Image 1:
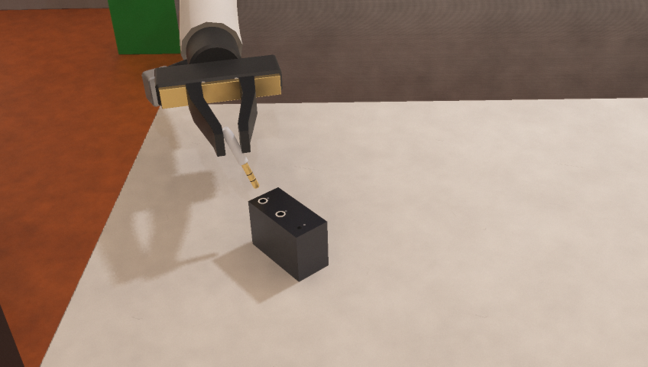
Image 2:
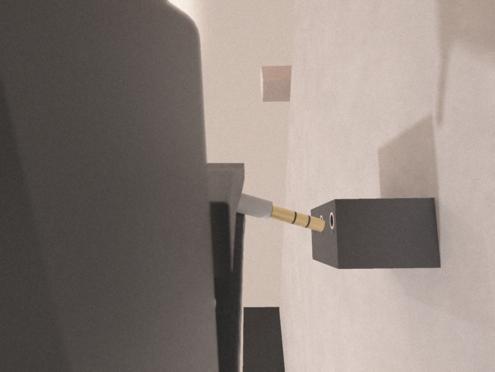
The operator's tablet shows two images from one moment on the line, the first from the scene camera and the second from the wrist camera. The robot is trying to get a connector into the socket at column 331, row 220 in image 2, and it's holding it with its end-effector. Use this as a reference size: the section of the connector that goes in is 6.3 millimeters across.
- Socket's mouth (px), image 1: (262,200)
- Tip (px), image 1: (257,187)
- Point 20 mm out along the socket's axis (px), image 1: (261,183)
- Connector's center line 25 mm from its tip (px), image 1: (245,166)
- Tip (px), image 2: (323,226)
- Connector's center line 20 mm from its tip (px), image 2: (287,216)
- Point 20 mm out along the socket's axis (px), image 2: (295,221)
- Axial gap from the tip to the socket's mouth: 7.5 mm
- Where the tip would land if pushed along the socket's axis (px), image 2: (338,225)
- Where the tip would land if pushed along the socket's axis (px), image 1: (257,193)
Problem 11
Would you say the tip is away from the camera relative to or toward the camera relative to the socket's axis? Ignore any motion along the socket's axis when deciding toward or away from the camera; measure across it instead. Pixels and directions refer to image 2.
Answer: Toward
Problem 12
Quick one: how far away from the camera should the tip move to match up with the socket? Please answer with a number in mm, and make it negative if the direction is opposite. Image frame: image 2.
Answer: 13.4
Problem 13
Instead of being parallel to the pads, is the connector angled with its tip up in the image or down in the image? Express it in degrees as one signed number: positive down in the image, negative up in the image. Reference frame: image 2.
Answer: 20
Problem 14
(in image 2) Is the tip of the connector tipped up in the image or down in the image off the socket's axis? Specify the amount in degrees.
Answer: Down, 15 degrees
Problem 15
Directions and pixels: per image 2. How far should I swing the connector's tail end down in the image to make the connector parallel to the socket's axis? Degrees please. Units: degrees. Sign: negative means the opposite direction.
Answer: 15
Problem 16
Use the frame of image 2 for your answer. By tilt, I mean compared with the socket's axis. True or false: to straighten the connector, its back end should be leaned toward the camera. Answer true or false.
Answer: false
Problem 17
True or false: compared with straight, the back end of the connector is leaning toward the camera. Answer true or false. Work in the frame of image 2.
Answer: true
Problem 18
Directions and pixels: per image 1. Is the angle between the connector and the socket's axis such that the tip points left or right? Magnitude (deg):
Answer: Right, 21 degrees
